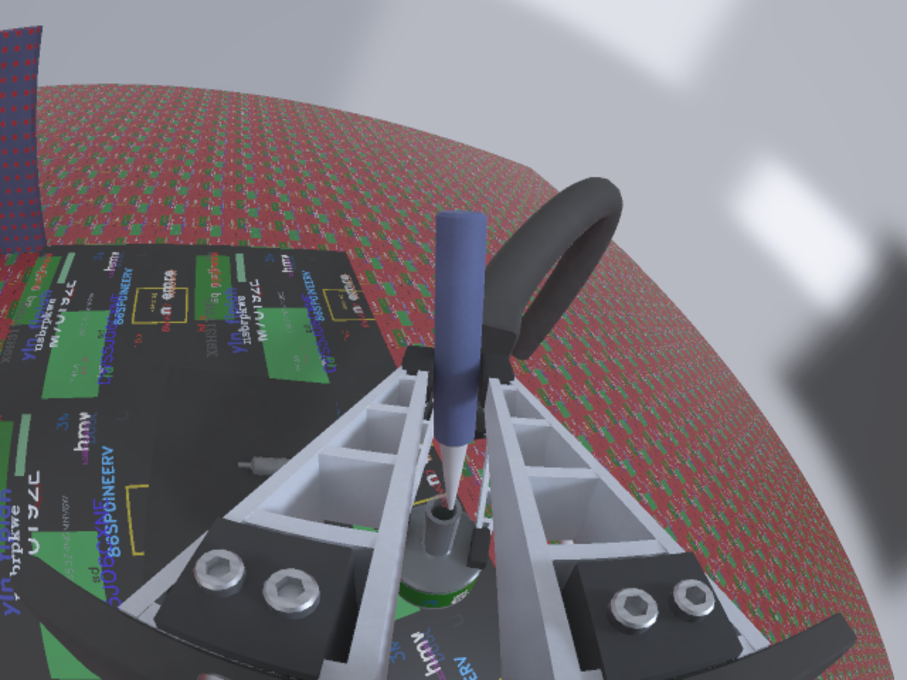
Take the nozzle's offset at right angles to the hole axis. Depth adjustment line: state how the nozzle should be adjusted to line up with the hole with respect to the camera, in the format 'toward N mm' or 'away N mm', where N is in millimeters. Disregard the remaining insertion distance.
away 6 mm

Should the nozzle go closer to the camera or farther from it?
Farther

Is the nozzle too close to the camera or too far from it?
Too close

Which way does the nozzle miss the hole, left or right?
right

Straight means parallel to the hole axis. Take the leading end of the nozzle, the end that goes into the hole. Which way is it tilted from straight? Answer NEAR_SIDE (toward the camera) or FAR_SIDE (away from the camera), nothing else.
NEAR_SIDE

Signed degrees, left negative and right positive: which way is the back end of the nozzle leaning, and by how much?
-6°

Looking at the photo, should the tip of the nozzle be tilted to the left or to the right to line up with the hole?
To the left.

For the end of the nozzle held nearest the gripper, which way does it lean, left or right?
left
